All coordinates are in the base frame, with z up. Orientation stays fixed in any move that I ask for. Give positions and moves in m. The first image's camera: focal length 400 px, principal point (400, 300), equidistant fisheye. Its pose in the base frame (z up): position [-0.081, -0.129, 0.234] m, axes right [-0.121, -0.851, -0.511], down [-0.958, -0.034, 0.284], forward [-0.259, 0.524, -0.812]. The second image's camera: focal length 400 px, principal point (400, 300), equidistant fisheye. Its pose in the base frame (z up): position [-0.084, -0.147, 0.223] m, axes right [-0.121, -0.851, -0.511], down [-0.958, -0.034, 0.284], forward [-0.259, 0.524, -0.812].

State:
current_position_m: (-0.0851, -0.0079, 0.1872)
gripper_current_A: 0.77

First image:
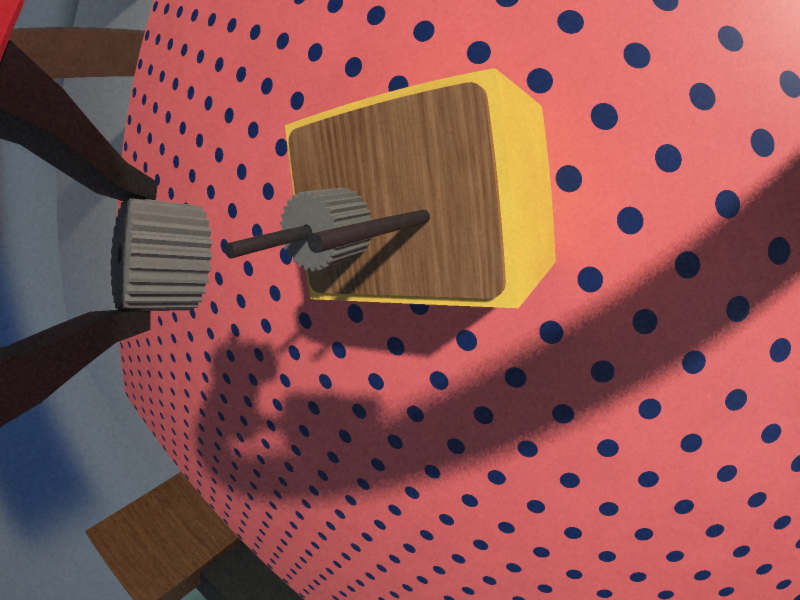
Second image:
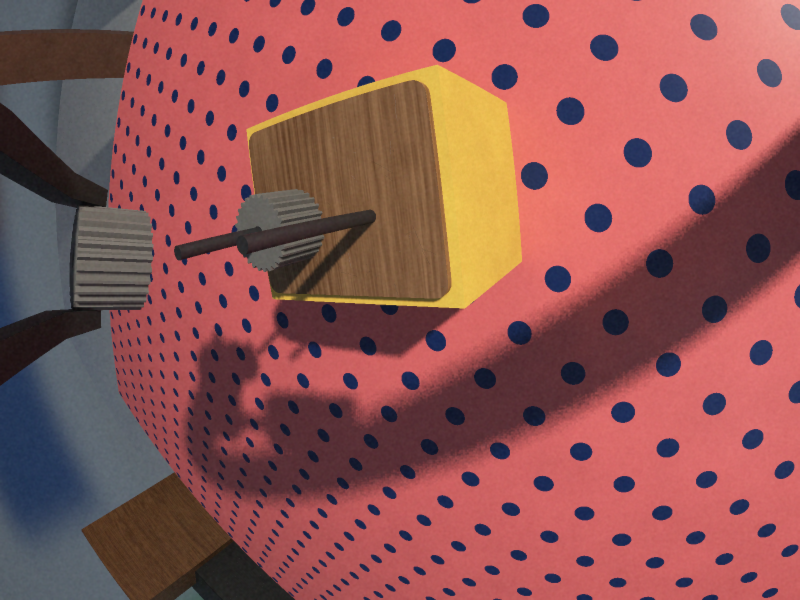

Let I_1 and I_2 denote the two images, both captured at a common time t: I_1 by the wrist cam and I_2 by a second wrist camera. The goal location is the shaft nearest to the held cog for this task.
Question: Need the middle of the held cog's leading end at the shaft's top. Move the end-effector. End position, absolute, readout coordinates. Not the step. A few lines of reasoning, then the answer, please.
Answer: Now at (-0.0851, -0.0079, 0.1872)
Move by (-0.0010, 0.0000, -0.0151)
x: -0.0851 - 0.0010 = -0.0861
y: -0.0079 + 0.0000 = -0.0079
z: 0.1872 - 0.0151 = 0.1721
Answer: (-0.0861, -0.0079, 0.1721)
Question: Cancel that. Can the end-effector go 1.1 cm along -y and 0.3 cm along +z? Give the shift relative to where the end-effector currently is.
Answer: (0.0000, -0.0110, 0.0030)
